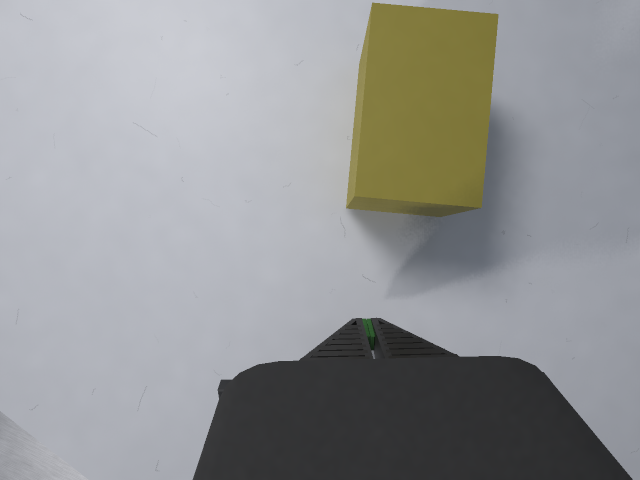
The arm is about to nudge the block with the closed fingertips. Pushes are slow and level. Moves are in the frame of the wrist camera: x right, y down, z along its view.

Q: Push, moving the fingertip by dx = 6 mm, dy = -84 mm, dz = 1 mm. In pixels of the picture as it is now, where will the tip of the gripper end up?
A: [377, 157]

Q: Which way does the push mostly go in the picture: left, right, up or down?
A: up

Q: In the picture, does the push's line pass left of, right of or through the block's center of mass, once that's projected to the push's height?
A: Left of it

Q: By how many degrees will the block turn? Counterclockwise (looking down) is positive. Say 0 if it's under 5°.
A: -8
